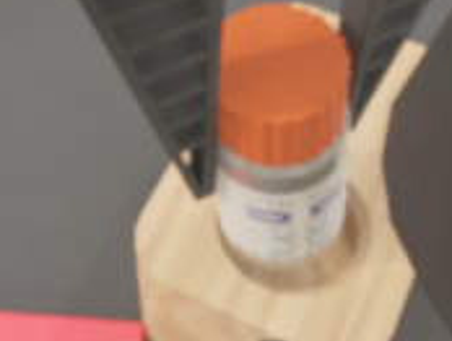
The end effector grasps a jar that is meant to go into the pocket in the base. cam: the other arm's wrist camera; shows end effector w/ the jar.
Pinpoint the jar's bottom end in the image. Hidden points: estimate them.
(280, 215)
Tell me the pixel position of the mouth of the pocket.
(293, 222)
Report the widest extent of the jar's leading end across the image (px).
100 px
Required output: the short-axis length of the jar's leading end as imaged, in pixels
90 px
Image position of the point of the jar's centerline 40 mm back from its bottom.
(275, 87)
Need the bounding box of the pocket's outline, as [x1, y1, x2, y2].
[227, 164, 360, 285]
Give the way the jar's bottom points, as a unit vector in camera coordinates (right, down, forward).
[0.13, 0.63, 0.76]
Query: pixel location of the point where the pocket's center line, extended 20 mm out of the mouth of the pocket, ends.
(302, 163)
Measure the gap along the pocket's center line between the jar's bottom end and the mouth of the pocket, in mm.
3 mm
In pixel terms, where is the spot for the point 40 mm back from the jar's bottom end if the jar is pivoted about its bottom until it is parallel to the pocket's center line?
(299, 82)
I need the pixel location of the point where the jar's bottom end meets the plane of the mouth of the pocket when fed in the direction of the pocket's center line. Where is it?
(279, 222)
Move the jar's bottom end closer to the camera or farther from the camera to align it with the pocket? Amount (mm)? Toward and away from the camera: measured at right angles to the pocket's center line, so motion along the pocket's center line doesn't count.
Farther, 1 mm
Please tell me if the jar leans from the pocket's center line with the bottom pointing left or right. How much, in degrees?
Right, 4 deg
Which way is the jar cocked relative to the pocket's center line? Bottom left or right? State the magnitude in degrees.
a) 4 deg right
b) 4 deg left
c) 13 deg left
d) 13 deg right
a
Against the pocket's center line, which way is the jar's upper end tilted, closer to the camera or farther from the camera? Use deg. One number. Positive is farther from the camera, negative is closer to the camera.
-2
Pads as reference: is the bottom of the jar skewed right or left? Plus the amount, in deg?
Right, 5 deg
